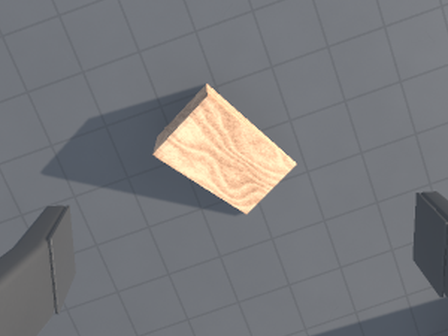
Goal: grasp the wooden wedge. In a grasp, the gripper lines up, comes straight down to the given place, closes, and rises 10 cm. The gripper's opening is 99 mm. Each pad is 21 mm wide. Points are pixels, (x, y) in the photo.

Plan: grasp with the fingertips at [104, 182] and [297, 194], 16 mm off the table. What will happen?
It slips out of the fingers as they lift.
